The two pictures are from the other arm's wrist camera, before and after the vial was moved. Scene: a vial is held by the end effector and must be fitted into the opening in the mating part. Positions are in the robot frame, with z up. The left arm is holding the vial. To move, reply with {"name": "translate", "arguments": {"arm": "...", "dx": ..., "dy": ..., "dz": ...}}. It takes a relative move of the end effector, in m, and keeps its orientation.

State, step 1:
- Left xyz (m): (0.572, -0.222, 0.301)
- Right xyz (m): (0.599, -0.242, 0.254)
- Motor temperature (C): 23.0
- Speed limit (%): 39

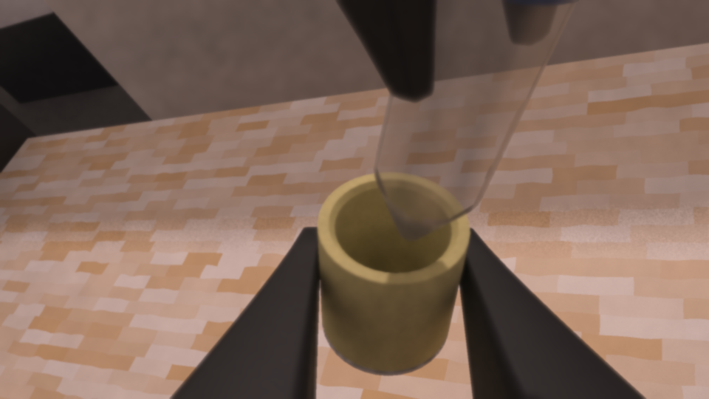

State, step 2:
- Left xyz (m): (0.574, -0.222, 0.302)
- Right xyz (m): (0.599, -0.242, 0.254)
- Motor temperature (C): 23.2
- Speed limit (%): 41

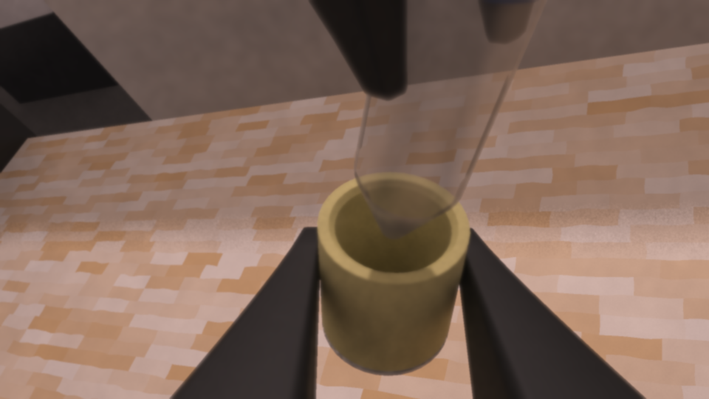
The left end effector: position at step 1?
(0.572, -0.222, 0.301)
